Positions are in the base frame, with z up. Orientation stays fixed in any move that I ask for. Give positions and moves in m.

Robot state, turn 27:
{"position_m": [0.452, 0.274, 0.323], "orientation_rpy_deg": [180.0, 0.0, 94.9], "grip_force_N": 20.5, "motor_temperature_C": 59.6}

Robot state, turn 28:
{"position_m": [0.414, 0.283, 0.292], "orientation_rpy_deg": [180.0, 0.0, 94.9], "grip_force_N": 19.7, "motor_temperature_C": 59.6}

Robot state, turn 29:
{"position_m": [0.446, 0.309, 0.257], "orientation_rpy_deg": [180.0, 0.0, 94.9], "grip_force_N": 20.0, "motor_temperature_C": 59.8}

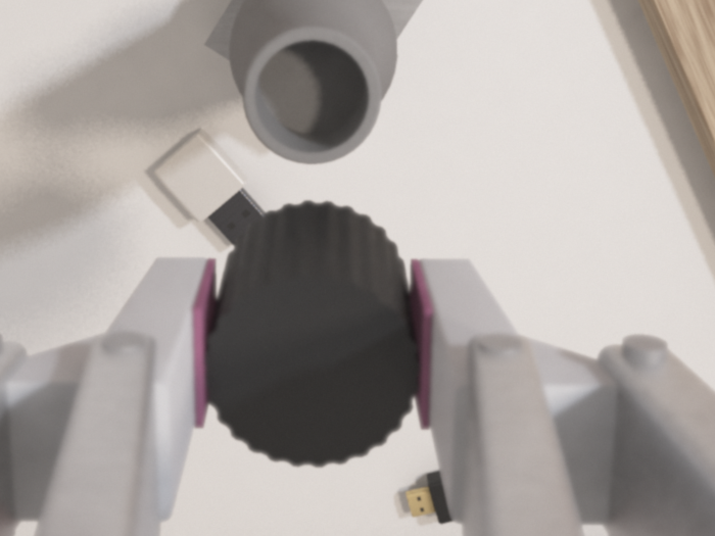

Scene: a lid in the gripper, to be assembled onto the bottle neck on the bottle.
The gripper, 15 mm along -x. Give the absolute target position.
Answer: [0.431, 0.309, 0.257]
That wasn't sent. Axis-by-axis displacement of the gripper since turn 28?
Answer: [0.032, 0.026, -0.035]
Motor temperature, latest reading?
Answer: 59.8 C
